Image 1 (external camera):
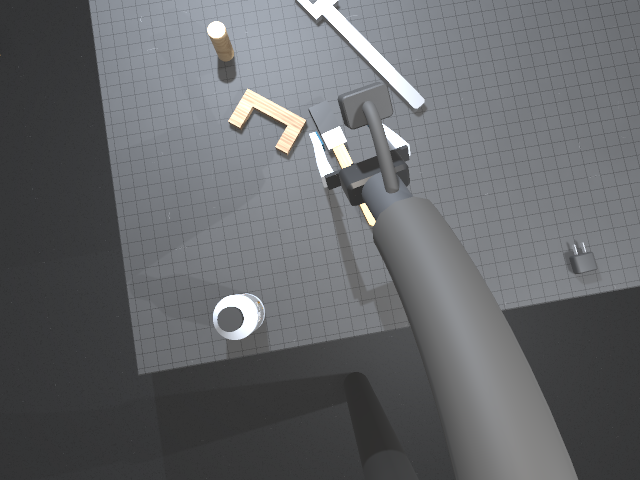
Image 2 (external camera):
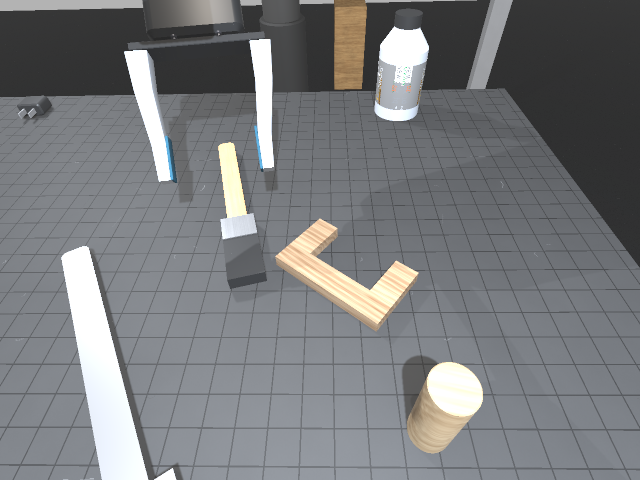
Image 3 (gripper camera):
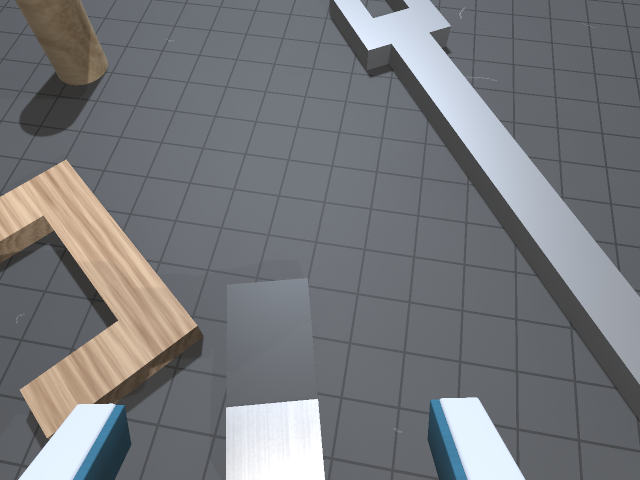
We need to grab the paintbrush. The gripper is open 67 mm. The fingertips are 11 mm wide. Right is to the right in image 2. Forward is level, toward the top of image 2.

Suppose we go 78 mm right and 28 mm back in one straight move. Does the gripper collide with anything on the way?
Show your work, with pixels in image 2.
Path of the gripper's tip: [218, 175] to [316, 196]
Height above the table: 67 mm to 67 mm
Nothing is in the way.
Answer: No
